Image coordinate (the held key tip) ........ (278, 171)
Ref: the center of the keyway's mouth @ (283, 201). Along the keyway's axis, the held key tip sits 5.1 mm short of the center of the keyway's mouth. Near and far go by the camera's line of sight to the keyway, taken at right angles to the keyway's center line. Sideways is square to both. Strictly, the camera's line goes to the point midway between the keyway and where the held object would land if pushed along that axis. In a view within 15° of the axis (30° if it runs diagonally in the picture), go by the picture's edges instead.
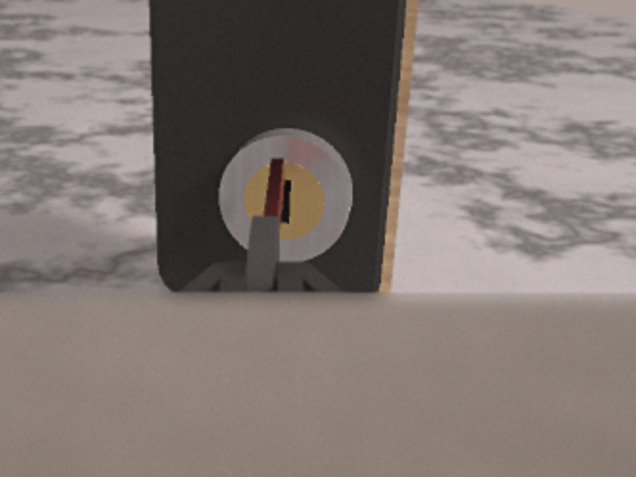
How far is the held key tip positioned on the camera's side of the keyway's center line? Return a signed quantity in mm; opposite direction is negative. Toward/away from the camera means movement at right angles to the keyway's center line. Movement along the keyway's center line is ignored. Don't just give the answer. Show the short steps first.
Tip at (278, 171), keyway at (283, 201)
Gap along the axis ≈ 5.1 mm
Pushed straight in, it lands at (283, 163)
Its miss has a component of 34.0 px towards the camera
Scale that way ≈ 5.93 px/mm
Offset = 34.0 / 5.93 = 5.7 mm
Final answer: +5.7
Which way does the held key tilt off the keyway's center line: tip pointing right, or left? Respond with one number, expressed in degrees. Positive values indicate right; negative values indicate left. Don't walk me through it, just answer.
-9
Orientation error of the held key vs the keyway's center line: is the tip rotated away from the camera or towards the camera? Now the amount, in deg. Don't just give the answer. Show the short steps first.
Tip at (278, 171)
30 mm back along its center line: (266, 274)
If it were straight, that would be at (239, 241)
The difference has a component of 19.6 px away from the camera
At about 7.51 px/mm, that's 19.6 / 7.51 = 2.6 mm
Its rear end leans asin(2.6 / 30) = 5° that way, so its tip points towards the camera
Final answer: Towards, 5°
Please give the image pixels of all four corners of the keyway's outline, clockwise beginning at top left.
(277, 178), (291, 179), (289, 223), (276, 222)
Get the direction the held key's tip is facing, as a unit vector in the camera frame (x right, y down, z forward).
[0.07, -0.53, 0.84]
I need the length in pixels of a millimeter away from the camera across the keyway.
5.8
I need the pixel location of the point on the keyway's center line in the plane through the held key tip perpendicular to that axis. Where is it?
(278, 211)
